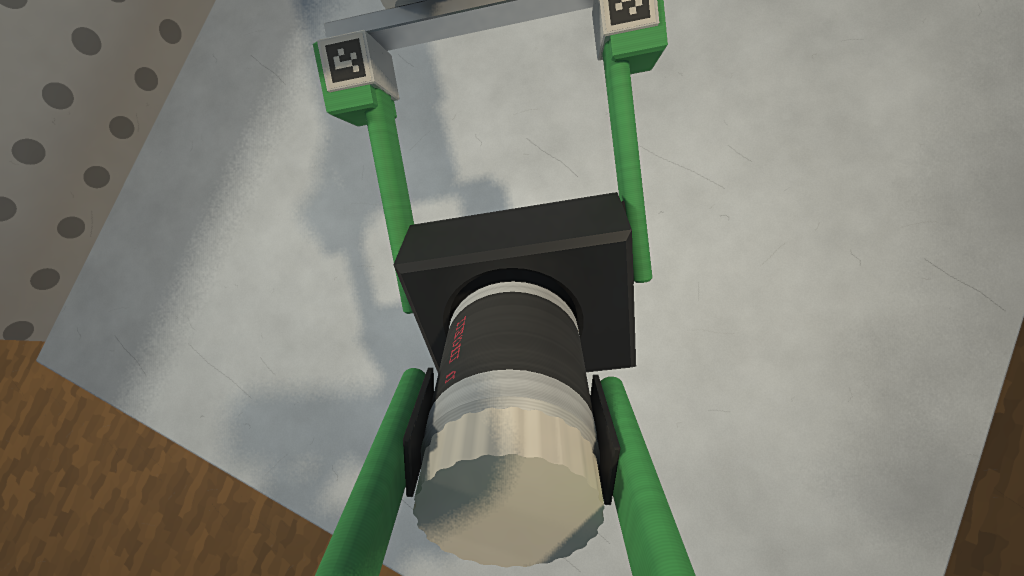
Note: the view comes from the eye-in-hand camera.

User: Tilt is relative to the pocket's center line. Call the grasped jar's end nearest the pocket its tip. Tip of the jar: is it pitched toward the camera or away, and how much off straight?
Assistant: Away, 5.3°
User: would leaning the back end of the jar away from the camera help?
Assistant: yes
